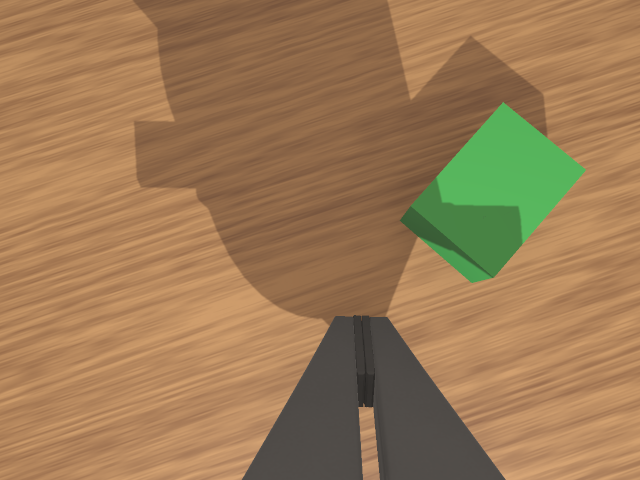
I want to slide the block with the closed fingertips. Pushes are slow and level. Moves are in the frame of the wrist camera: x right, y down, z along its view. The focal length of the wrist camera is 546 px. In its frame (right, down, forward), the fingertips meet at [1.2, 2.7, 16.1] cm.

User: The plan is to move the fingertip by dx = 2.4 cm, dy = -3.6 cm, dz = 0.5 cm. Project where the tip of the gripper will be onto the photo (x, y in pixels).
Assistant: [439, 208]

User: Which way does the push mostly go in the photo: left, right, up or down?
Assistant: up

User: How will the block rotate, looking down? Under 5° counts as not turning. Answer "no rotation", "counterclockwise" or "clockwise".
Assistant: clockwise
